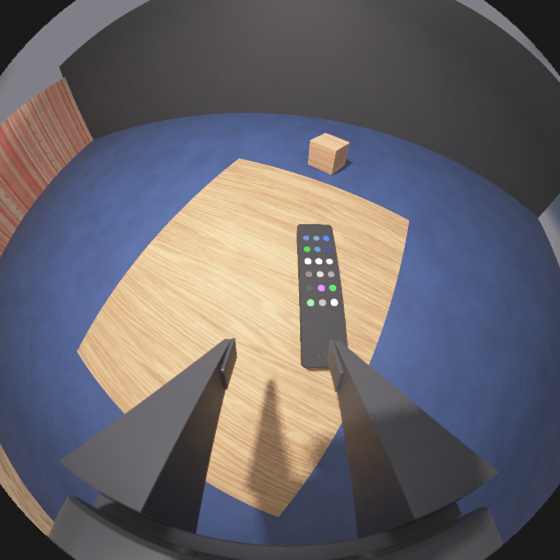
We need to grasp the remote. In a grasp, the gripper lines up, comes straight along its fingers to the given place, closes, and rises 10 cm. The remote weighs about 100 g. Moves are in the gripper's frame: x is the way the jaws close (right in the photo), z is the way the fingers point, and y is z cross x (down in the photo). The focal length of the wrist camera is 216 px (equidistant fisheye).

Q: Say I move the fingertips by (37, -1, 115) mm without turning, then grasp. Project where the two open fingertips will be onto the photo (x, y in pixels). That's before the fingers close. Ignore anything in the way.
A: (293, 283) and (342, 284)

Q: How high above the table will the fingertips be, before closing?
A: 12 mm

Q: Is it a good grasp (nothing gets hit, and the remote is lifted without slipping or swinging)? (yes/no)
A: yes
